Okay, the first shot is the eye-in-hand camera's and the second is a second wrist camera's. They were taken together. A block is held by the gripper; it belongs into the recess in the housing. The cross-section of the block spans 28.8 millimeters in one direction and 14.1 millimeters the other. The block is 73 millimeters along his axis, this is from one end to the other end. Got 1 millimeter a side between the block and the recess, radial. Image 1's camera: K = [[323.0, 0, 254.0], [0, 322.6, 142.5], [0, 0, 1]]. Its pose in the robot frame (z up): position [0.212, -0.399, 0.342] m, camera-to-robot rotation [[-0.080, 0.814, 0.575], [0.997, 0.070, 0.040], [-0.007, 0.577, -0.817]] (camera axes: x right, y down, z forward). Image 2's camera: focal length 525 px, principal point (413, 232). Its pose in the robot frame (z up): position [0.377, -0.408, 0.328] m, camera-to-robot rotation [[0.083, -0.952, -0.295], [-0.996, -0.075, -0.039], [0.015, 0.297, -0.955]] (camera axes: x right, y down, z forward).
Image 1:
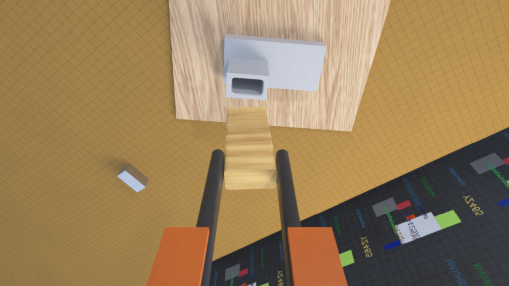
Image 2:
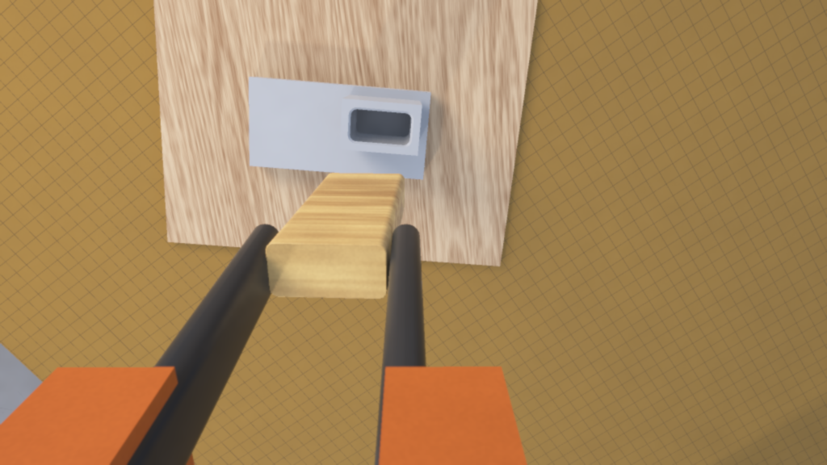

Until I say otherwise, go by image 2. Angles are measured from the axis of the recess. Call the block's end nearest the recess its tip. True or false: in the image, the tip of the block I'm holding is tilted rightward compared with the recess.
True

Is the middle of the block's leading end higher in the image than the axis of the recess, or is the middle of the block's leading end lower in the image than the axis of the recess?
lower

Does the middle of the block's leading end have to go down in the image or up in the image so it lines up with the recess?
up

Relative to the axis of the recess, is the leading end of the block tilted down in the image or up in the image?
up

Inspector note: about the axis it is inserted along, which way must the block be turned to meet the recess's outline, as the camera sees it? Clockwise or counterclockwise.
clockwise
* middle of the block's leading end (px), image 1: (246, 115)
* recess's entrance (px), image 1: (247, 86)
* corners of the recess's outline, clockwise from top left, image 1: (231, 77), (263, 80), (262, 95), (230, 93)
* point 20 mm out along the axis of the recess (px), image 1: (246, 96)
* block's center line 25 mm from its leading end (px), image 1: (247, 133)
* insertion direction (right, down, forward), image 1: [0.01, -0.58, 0.82]
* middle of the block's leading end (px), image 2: (366, 191)
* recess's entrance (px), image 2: (380, 127)
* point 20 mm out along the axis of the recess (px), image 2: (378, 132)
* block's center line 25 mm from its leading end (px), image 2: (356, 211)
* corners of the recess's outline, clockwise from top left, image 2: (350, 108), (412, 113), (409, 146), (349, 141)
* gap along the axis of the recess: 80.3 mm
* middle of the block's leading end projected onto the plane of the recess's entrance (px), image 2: (377, 157)
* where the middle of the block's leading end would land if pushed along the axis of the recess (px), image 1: (249, 72)
